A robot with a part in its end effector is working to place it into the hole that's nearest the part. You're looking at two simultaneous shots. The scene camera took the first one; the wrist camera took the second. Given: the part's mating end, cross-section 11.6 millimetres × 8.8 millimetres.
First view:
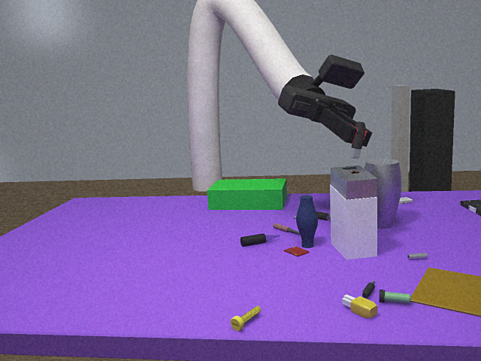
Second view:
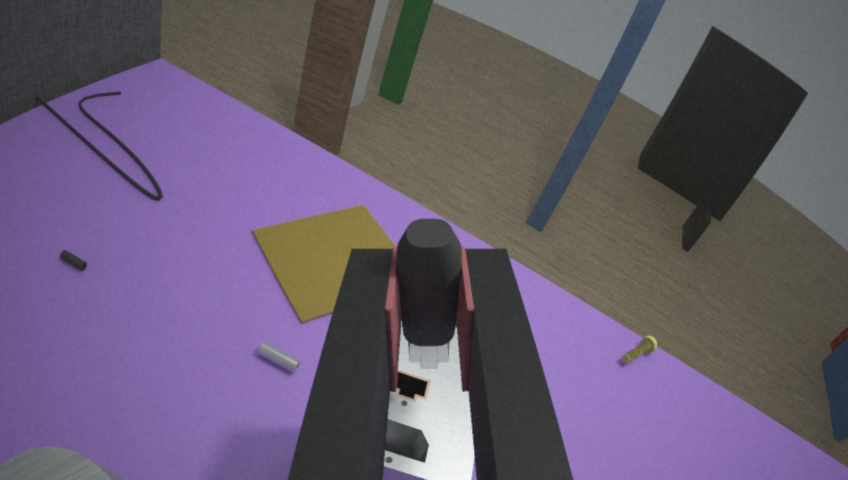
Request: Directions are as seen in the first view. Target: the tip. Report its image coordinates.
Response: [354, 158]

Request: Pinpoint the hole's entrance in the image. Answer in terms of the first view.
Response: [355, 172]

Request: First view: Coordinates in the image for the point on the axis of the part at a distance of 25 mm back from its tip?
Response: [357, 141]

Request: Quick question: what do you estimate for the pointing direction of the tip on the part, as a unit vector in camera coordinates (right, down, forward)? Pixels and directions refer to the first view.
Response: [-0.17, 0.98, 0.02]

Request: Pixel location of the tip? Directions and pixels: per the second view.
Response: [428, 353]

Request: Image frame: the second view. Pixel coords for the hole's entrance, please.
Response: [409, 383]

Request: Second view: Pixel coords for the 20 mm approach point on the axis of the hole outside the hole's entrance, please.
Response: [427, 347]

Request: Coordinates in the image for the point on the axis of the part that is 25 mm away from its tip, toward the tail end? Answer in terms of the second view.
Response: [428, 307]

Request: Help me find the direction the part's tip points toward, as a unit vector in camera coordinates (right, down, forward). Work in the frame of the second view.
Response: [0.00, 0.67, 0.75]

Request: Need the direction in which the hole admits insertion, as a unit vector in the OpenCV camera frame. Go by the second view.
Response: [-0.30, 0.77, 0.57]

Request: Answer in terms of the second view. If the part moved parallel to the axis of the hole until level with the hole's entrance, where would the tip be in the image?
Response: [410, 390]

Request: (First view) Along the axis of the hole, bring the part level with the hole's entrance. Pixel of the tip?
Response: [354, 172]

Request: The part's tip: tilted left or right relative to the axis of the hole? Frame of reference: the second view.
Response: Right

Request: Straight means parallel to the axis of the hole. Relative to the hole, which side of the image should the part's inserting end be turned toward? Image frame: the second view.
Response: Left

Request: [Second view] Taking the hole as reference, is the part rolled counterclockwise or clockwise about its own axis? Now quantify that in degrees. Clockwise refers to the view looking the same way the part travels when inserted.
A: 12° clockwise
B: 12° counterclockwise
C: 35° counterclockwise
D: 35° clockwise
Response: B

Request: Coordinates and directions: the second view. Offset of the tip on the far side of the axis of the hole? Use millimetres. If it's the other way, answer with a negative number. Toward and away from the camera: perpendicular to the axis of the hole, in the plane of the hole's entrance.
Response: -2.6

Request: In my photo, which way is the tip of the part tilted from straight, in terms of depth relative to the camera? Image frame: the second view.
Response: Away from the camera

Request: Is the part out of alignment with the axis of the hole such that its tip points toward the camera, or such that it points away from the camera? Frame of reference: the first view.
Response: Toward

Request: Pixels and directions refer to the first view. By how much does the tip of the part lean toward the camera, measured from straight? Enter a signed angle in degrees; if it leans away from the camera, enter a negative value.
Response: 19°

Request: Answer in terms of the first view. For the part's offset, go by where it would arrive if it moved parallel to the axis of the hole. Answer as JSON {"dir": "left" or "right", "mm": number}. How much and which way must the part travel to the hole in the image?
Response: {"dir": "right", "mm": 1.8}

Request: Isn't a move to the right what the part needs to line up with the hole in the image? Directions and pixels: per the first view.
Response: Yes
